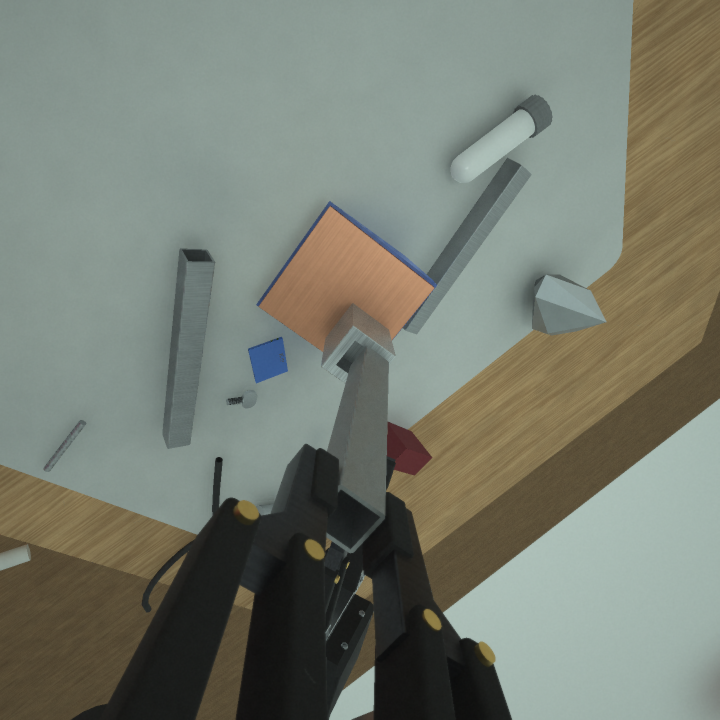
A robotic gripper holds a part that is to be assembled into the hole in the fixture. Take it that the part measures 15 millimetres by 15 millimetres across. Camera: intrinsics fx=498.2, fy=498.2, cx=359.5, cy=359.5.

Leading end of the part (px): (369, 364)
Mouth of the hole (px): (358, 361)
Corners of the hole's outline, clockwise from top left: (355, 340), (380, 358), (361, 382), (335, 364)
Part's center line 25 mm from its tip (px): (367, 380)
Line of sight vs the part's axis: 17°
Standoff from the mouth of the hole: 2.9 mm
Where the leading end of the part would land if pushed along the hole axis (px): (369, 362)
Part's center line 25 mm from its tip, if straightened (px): (371, 382)

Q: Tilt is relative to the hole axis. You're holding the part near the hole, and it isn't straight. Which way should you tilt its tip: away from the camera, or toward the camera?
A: toward

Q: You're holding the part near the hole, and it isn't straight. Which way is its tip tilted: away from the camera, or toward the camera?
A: away
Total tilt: 6°
